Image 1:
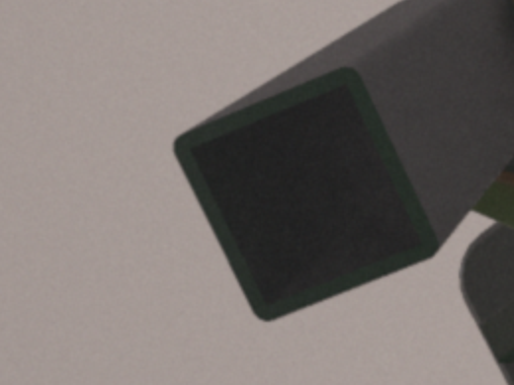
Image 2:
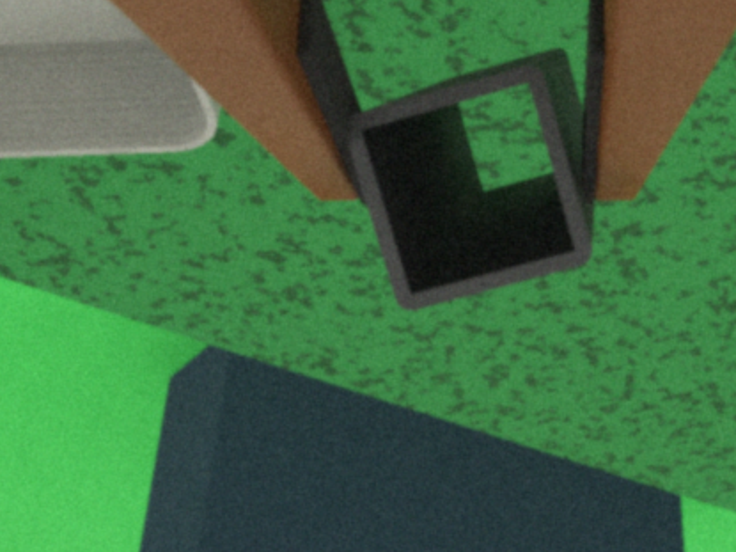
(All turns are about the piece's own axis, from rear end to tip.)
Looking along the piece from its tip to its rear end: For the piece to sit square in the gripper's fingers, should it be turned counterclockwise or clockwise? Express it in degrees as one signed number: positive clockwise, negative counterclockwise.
-16
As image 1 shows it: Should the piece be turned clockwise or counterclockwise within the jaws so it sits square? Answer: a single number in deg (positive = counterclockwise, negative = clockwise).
+16
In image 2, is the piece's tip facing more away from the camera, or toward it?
away
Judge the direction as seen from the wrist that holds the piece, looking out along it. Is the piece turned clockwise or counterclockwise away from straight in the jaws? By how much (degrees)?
counterclockwise, 16 degrees
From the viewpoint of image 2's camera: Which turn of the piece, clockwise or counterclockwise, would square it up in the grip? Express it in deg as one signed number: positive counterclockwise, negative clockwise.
-16
